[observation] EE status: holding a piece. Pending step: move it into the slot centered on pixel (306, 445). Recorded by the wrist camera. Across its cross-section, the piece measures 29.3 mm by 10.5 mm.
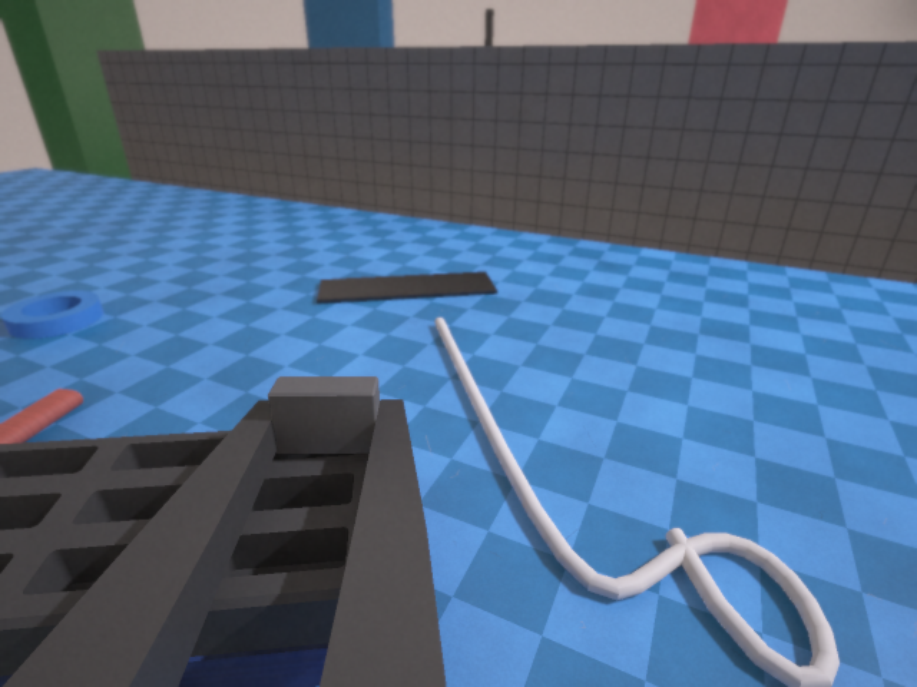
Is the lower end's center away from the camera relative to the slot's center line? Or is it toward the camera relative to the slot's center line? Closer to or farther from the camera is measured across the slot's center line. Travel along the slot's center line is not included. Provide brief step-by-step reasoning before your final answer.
Lower end at (331, 444), slot at (306, 445)
Gap along the axis ≈ 2.0 mm
Pushed straight in, it lands at (332, 449)
Its miss has a component of 9.2 px toward the camera
Scale that way ≈ 2.04 px/mm
Offset = 9.2 / 2.04 = 4.5 mm
=> toward
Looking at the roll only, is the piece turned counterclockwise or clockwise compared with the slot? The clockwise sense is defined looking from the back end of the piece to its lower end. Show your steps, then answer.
Across its lower end, its midline runs from (284, 444) to (378, 444)
Matched to the slot, that would run from (283, 447) to (378, 441)
So it's rolled about 5° clockwise
=> clockwise
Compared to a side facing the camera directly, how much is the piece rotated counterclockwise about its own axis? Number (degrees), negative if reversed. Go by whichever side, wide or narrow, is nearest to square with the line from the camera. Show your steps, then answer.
Across its lower end, its midline runs from (284, 444) to (378, 444)
Square to the camera, that would run from (282, 452) to (378, 436)
So it's rolled about 15° clockwise
=> -15
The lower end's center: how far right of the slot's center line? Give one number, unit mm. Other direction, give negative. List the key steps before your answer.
Lower end at (331, 444), slot at (306, 445)
Gap along the axis ≈ 2.0 mm
Pushed straight in, it lands at (332, 449)
Its miss has a component of 25.4 px right
Scale that way ≈ 3.44 px/mm
Offset = 25.4 / 3.44 = 7.4 mm
=> 7.4
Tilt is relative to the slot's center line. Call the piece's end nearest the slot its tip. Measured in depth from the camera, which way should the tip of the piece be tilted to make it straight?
Away from the camera
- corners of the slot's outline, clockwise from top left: (258, 436), (358, 429), (356, 455), (248, 462)
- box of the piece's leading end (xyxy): [280, 434, 380, 454]
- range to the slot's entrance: 16.8 cm
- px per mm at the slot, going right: 3.4
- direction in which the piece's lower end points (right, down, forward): [-0.01, 0.90, 0.44]
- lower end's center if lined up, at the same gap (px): (305, 440)
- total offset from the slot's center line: 8.6 mm
